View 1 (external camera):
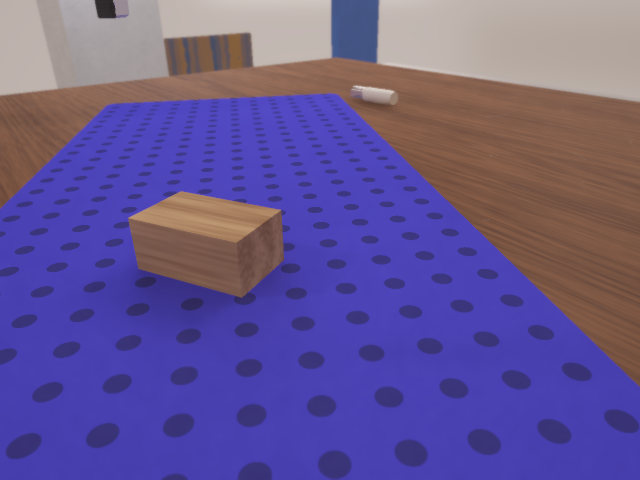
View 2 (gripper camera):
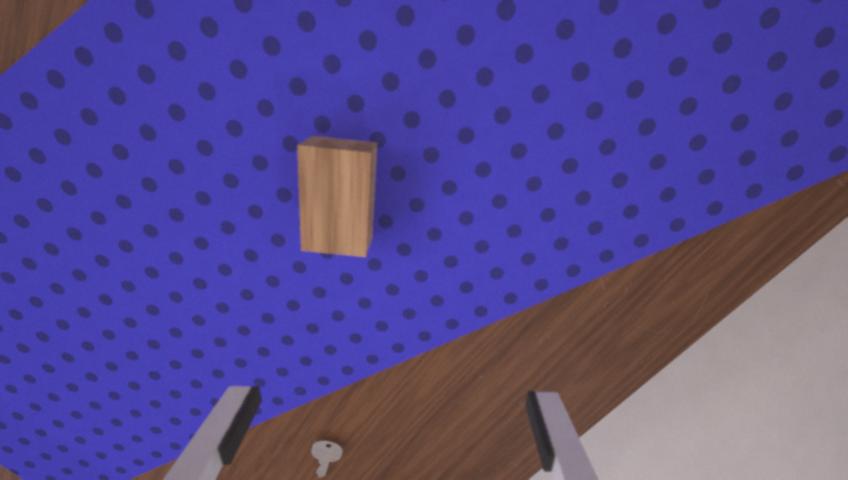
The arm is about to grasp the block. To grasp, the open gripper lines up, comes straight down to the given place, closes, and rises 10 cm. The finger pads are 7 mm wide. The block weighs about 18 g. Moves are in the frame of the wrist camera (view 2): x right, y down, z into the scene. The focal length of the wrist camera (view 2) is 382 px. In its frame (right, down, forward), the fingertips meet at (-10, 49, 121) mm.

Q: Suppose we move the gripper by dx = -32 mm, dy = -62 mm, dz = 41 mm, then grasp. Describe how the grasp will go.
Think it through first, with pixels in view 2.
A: Open fingertips: (226, 208) and (423, 211)
Their height above the table: 24 mm
Way in: clear.
Between the pads: nothing. They close 3 mm short of it.
Answer: The fingers miss it, and close on air.

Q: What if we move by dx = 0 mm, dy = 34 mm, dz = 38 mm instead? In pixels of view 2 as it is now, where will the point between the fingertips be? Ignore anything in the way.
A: (400, 440)

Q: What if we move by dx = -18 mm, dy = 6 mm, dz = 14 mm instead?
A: (344, 395)

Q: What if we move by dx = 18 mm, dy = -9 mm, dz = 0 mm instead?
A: (448, 366)

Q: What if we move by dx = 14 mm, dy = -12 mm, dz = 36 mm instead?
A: (433, 329)
